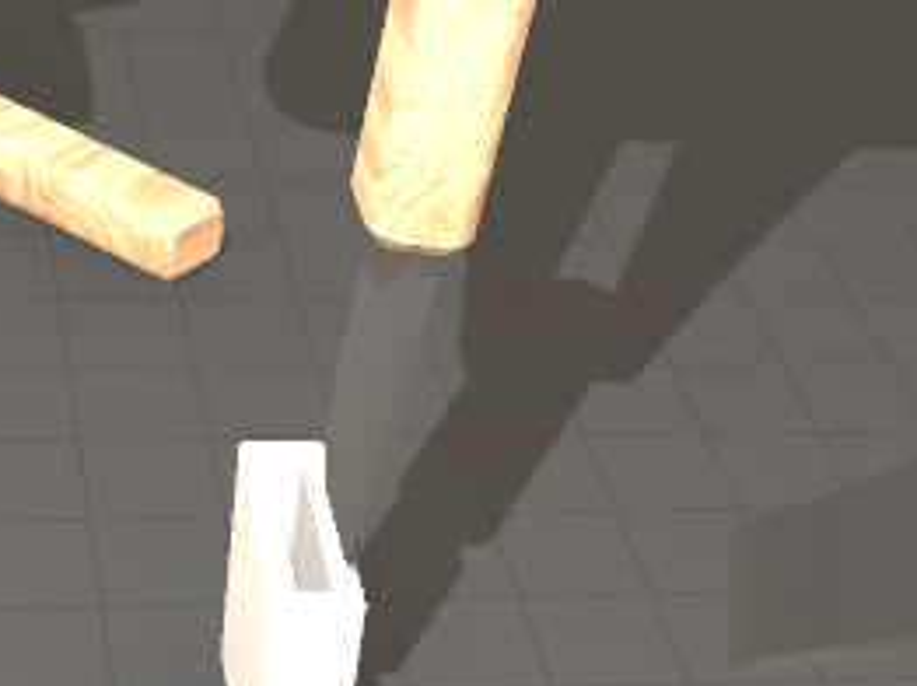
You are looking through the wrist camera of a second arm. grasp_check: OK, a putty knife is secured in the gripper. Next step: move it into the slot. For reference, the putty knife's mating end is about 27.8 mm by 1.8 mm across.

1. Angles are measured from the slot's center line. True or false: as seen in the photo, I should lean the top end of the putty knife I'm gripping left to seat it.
True
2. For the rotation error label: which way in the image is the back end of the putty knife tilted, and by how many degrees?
Right, 5.1°
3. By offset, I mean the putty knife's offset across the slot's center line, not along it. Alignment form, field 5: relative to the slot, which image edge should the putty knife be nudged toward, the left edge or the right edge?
Left edge
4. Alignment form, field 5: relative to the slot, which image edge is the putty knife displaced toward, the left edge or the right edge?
Right edge
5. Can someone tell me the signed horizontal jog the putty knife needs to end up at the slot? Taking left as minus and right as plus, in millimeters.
-5.2 mm
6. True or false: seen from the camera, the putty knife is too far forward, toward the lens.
True
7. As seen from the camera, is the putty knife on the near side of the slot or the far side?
near
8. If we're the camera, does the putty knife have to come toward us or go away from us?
away from us
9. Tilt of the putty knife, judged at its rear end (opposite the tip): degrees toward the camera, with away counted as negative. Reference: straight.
-3.5°
